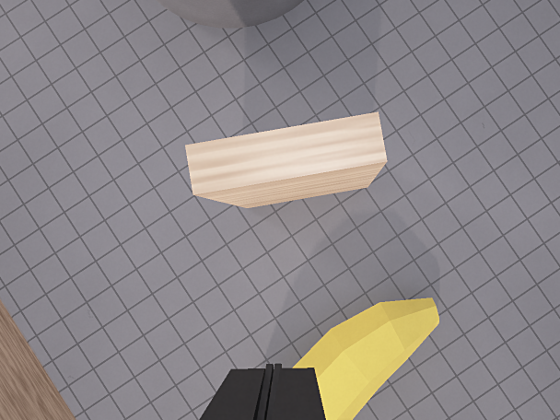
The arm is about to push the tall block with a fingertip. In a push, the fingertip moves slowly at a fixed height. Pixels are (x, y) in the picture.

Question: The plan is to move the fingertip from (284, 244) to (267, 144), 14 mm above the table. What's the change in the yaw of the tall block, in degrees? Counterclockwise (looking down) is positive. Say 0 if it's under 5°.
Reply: -54
